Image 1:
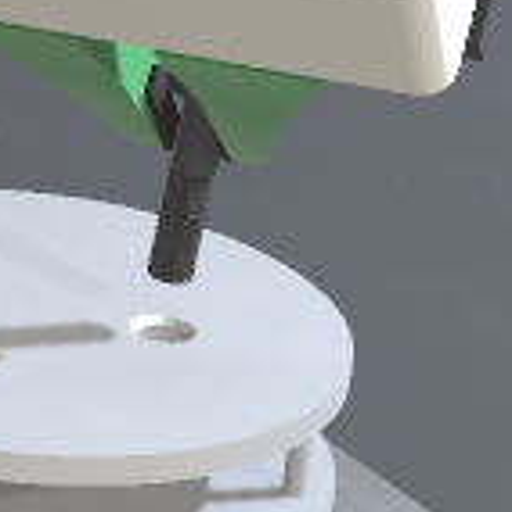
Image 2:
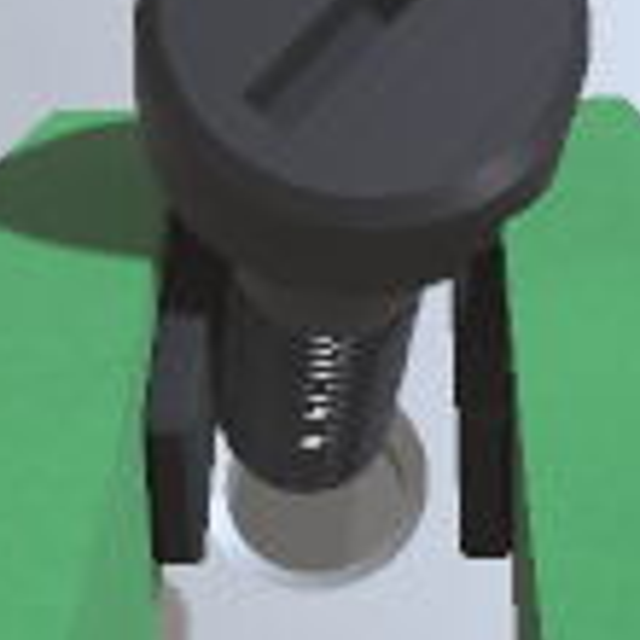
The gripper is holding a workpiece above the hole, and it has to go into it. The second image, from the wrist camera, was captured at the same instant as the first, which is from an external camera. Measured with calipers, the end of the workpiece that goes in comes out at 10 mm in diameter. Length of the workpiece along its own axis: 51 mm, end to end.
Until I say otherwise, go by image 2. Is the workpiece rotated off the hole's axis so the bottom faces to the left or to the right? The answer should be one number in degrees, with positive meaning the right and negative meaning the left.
-5
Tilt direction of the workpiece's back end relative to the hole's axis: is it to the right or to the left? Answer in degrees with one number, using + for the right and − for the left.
+5
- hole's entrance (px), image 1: (163, 328)
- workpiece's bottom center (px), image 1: (169, 275)
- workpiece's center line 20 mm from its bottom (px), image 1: (188, 189)
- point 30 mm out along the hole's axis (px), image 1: (178, 197)
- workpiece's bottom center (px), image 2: (304, 414)
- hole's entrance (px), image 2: (313, 479)
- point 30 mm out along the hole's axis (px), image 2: (287, 304)
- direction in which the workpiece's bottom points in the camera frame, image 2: [-0.03, 0.31, 0.95]
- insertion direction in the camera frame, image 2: [0.06, 0.31, 0.95]
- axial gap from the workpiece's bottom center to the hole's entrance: 12.4 mm
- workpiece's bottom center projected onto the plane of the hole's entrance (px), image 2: (313, 480)
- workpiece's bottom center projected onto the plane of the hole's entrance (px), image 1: (163, 329)
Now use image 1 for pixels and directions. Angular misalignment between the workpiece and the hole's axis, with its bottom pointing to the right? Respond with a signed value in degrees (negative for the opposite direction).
-5
